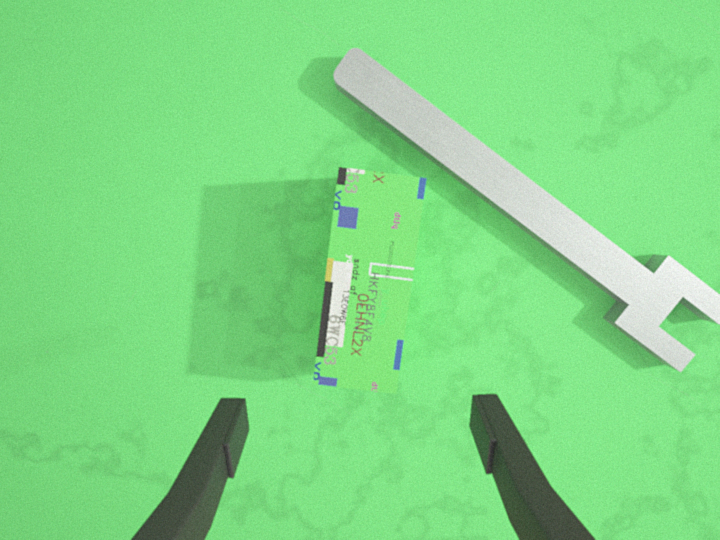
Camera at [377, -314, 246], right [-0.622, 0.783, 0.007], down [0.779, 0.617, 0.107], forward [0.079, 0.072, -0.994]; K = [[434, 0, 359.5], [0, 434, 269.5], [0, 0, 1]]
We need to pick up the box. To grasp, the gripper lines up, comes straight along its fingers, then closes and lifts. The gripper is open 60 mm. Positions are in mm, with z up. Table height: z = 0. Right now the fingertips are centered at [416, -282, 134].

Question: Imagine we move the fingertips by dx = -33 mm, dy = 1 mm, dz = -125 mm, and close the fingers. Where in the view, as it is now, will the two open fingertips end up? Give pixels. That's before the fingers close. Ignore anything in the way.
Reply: [342, 270] and [451, 269]

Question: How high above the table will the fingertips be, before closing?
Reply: 9 mm

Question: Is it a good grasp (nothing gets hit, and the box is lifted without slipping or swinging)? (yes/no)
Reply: no

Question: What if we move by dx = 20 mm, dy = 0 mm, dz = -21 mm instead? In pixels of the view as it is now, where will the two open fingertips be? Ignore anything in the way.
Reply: [227, 433] and [413, 430]

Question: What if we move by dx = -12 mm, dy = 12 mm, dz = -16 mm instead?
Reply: [315, 385] and [510, 382]

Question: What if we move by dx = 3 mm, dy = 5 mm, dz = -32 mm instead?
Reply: [279, 387] and [453, 385]
